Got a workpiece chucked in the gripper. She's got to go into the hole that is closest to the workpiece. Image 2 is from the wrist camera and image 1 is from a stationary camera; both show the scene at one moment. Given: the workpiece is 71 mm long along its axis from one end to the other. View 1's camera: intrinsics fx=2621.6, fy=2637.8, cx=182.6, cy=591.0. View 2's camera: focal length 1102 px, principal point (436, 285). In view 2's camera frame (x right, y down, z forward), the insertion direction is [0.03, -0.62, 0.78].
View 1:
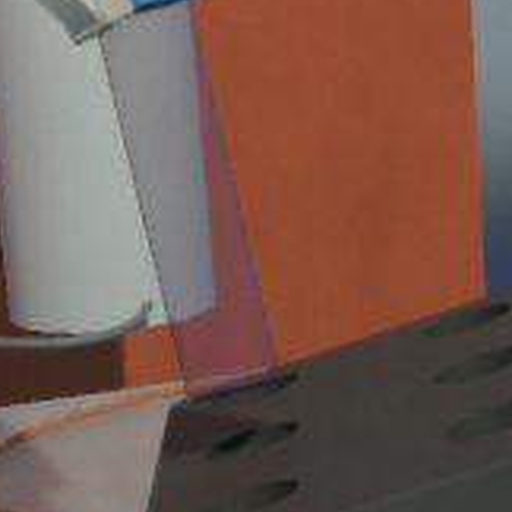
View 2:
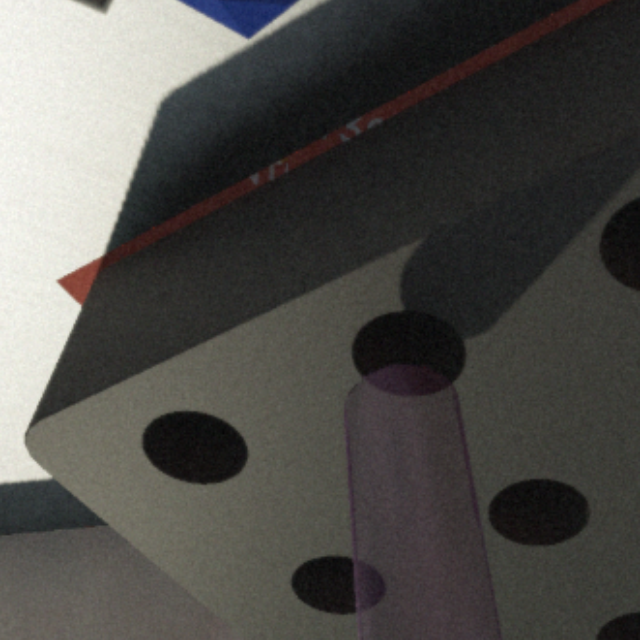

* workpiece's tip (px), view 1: (234, 390)
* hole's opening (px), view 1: (250, 441)
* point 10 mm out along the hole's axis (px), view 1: (229, 380)
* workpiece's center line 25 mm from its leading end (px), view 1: (195, 228)
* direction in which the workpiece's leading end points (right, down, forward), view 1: [0.24, 0.96, 0.15]
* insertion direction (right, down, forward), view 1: [0.33, 0.91, 0.25]
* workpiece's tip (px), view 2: (401, 402)
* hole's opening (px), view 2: (408, 355)
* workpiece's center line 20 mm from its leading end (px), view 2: (416, 526)
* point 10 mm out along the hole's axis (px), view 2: (404, 408)
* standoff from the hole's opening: 8 mm
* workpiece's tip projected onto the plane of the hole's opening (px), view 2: (404, 358)
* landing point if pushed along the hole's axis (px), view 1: (252, 441)
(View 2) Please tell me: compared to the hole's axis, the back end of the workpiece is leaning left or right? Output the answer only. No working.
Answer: right
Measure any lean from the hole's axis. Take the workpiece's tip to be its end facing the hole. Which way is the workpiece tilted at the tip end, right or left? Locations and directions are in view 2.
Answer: Left
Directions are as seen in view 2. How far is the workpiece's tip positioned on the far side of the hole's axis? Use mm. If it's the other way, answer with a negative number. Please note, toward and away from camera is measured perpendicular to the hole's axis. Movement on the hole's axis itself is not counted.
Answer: 1
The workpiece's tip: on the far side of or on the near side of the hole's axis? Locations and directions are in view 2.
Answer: far side
